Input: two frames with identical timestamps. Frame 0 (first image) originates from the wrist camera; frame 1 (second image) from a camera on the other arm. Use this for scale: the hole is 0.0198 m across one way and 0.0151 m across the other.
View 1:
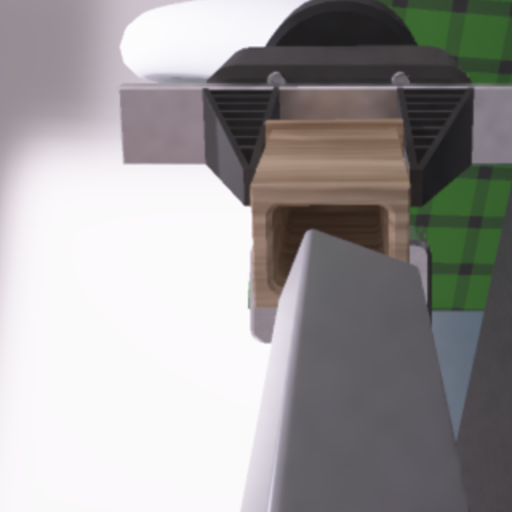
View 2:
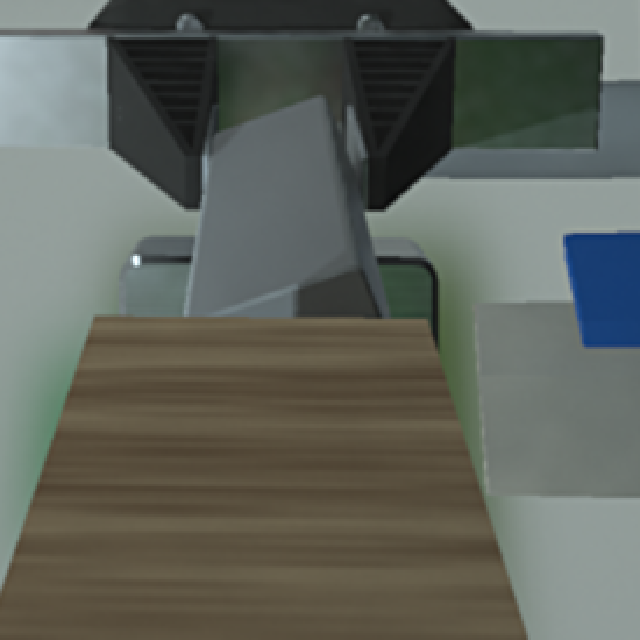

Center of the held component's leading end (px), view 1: [349, 286]
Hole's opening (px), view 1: [330, 249]
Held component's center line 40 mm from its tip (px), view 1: [349, 472]
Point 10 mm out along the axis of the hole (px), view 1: [329, 276]
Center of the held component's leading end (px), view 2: [293, 359]
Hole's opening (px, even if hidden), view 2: [259, 439]
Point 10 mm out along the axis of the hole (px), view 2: [260, 377]
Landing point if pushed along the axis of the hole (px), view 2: [297, 437]
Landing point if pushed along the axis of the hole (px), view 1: [349, 250]
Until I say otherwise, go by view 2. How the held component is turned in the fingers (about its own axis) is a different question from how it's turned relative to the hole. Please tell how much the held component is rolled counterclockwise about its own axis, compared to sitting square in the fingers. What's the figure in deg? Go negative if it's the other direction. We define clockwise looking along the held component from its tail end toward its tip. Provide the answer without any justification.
-21.0
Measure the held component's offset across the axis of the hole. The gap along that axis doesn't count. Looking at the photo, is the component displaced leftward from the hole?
No
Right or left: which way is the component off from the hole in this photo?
It's off to the right.
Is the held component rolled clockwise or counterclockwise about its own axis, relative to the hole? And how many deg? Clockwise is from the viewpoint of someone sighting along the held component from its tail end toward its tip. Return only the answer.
Clockwise, 21.0°
